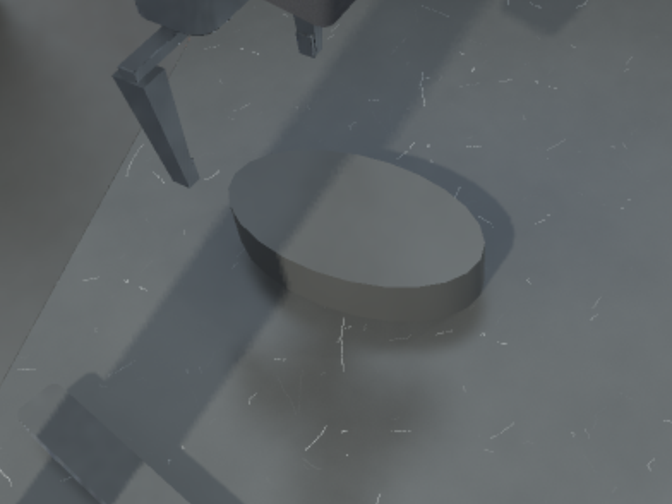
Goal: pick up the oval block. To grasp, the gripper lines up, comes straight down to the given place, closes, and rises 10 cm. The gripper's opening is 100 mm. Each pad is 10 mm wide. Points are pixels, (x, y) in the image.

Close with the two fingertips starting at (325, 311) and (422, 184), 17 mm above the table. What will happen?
It's held firmly, and lifts cleanly.
